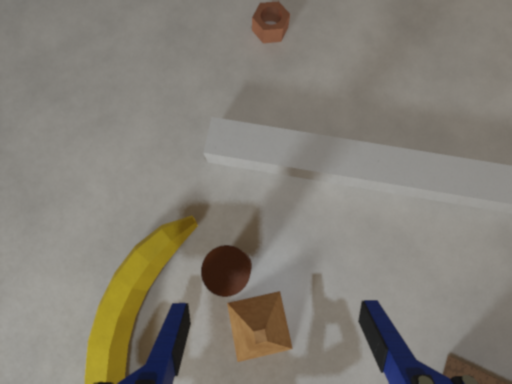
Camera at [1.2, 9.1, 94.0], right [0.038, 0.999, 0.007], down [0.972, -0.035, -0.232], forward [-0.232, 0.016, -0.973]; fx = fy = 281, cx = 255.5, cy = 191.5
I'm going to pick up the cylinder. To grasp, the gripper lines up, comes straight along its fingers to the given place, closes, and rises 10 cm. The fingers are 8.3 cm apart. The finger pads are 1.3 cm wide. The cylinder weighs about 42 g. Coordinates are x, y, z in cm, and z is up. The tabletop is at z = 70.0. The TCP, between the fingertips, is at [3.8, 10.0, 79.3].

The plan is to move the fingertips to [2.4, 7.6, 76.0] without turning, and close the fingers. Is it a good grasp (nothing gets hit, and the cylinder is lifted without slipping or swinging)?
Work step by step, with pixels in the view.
Open fingertips: [163, 281] and [298, 279]
Their height above the table: 6.0 cm
Way in: clear.
The fingers overlap it by 2.0 cm from their tips.
Width at the pads: 2.5 cm
Once gripped, the pads press on it about 10° from head-on.
Weight: about 42 g
Center of mass: [232, 267]
The pads can hold that.
Answer: Yes
